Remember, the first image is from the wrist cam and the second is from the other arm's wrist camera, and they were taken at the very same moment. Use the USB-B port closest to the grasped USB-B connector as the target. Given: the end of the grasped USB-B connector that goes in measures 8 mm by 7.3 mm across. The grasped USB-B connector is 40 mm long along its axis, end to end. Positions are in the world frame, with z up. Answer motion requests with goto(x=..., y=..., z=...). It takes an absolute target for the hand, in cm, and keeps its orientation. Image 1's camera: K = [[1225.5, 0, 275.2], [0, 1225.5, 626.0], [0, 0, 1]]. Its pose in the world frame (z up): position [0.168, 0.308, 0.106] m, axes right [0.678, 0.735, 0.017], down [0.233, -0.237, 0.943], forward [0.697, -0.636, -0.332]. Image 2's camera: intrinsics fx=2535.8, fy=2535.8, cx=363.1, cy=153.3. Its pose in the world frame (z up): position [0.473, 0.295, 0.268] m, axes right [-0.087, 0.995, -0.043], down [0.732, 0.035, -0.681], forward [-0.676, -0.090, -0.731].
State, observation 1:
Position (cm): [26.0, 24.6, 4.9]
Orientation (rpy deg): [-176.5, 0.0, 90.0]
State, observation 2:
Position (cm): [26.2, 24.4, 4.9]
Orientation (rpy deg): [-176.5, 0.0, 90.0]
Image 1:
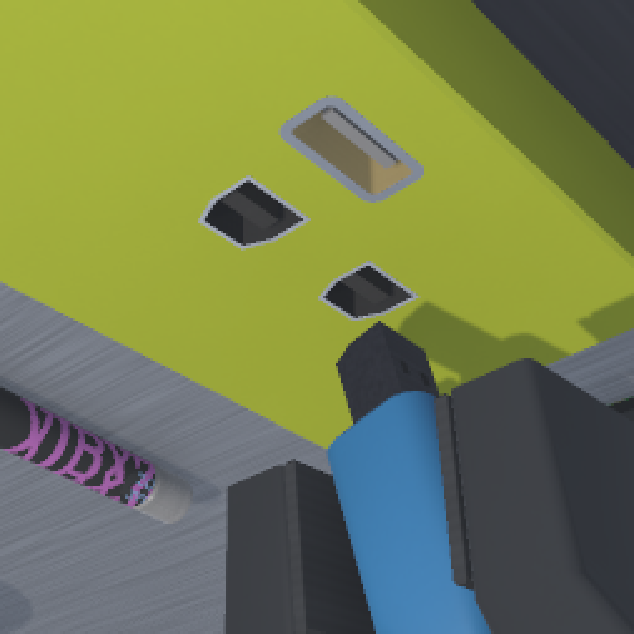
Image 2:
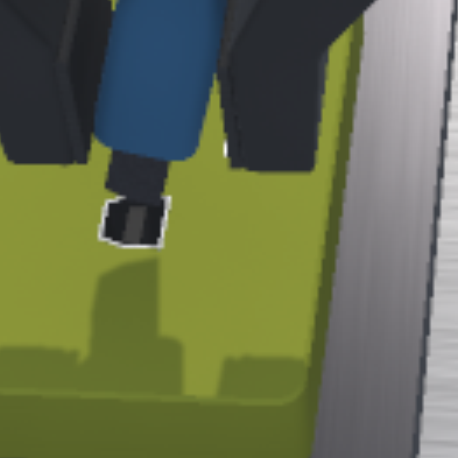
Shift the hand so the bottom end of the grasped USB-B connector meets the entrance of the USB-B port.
goto(x=26.2, y=24.3, z=4.1)
